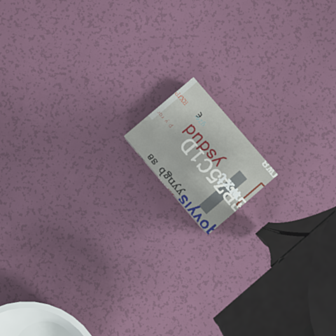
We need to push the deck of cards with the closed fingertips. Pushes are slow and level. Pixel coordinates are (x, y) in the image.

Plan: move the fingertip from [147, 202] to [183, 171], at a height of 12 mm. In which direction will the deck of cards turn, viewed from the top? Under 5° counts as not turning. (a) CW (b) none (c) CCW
b
